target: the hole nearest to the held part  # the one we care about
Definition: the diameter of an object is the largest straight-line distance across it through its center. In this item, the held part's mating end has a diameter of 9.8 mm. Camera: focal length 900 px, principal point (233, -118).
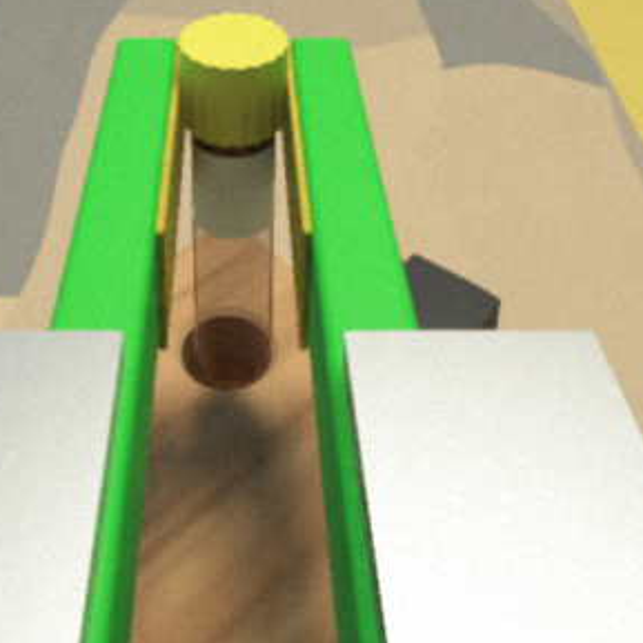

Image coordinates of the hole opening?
(226, 346)
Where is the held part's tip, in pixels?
(233, 351)
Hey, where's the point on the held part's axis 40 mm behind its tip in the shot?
(233, 79)
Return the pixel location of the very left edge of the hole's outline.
(180, 347)
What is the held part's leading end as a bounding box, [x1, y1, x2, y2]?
[199, 324, 267, 381]
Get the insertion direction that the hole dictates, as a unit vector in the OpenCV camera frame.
[0.00, 0.94, 0.34]
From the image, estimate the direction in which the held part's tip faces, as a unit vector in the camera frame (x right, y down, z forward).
[0.00, 0.94, 0.34]
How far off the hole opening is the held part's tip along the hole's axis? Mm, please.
9.5 mm
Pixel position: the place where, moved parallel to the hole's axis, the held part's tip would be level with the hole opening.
(233, 407)
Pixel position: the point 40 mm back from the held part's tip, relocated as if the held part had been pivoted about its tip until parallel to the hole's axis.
(233, 79)
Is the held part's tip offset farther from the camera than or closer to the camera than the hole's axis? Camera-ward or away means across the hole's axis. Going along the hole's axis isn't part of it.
closer
